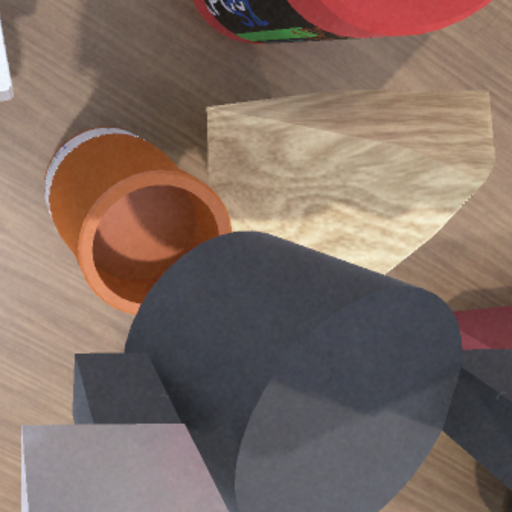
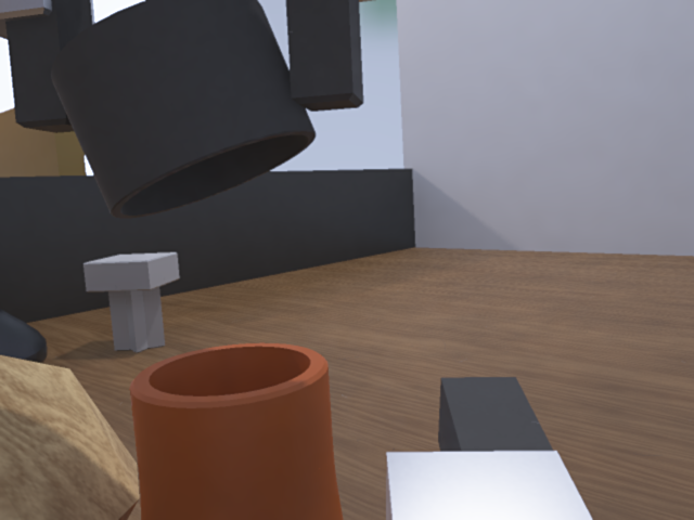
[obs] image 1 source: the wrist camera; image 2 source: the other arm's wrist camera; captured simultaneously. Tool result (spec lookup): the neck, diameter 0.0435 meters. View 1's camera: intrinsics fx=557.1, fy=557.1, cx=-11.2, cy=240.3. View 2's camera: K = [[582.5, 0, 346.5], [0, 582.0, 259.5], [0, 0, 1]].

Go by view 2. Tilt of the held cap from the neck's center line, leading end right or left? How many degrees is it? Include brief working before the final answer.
Leading end at x=218, y=176
30 mm back along its center line: x=165, y=54
If it were straight, that would be at x=206, y=40
The difference has a component of 43.5 px left
At about 4.61 px/mm, that's 43.5 / 4.61 = 9.4 mm
Its rear end leans asin(9.4 / 30) = 18° that way, so its leading end points right
Answer: Right, 18°
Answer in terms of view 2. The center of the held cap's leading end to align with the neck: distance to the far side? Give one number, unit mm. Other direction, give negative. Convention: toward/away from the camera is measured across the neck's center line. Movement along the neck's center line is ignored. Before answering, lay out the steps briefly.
View 2: leading end at x=218, y=176, neck at x=231, y=368
View 1: leading end at x=220, y=340, neck at x=155, y=246
Let g be the gap along the axis, d the offset away from view 2's camera, and s the offset to the right in view 2
s ≈ 0.5 mm
In view 2 it looks 43.2 mm out along the axis: 0.96 g + 0.28 d = 43.2
In view 1 it looks 23.8 mm out along the axis: 0.42 g + 0.86 d - 0.29 s = 23.8
Solving: g = 43.0 mm, d = 6.8 mm
Answer: -6.8
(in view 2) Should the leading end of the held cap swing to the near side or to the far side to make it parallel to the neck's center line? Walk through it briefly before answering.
If it were straight, the held cap would be seen about 92° from end-on
It's seen about 100° from end-on
Its rear end leans 100 - 92 = 8° to the far side, so its leading end points to the near side
Answer: Far side
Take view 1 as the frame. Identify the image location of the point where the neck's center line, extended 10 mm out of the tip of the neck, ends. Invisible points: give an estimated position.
x=166, y=258
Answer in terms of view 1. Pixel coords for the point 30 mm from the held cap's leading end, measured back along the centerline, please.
x=351, y=423
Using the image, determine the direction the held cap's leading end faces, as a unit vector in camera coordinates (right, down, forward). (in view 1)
[-0.34, -0.29, 0.89]
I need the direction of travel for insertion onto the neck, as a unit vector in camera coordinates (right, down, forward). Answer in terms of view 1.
[0.00, -0.31, 0.95]
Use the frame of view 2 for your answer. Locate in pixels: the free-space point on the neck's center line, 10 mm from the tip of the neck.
x=228, y=324
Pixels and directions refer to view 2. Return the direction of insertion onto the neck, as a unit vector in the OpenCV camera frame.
[0.06, 0.99, 0.12]
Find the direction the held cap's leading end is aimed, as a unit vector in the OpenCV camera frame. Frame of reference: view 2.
[0.39, 0.92, 0.04]
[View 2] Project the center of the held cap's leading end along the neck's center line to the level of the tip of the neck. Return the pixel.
x=233, y=359
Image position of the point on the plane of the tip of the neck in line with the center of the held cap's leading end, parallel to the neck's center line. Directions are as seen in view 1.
x=161, y=268
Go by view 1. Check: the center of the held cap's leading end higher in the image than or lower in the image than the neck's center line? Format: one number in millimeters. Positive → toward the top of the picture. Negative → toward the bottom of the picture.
-6.5
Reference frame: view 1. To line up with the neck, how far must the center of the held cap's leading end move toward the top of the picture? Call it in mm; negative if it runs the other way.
+6.5
